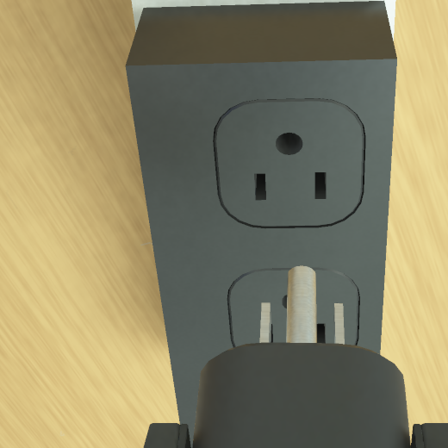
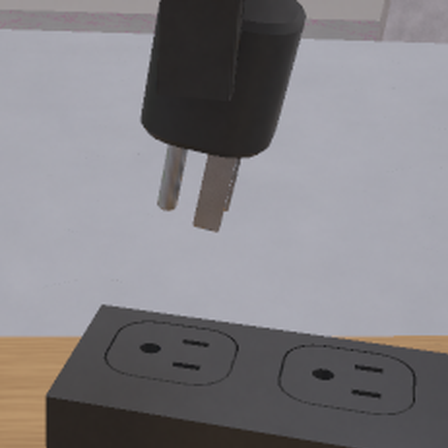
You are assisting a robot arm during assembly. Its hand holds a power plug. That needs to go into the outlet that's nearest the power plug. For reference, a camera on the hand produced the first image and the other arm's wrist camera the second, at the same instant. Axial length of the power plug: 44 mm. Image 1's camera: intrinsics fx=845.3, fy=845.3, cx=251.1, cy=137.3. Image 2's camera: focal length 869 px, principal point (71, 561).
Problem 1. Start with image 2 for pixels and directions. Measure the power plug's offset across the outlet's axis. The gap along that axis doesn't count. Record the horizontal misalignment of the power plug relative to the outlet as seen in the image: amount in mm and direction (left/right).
1.3 mm right

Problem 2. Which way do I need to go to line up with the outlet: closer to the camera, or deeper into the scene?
Closer to the camera.

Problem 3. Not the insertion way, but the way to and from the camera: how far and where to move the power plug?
1.8 mm closer to the camera

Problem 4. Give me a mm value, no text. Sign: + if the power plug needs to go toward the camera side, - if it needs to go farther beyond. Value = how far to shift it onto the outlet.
1.8

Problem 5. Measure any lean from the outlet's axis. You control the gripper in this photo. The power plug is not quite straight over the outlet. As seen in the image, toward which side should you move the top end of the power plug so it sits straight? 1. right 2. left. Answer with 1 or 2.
2

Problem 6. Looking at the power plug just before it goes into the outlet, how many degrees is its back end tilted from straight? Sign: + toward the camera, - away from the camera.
+2.4°

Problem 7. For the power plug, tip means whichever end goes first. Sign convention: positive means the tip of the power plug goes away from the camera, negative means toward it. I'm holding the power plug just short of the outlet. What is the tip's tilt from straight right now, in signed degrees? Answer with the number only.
2.4
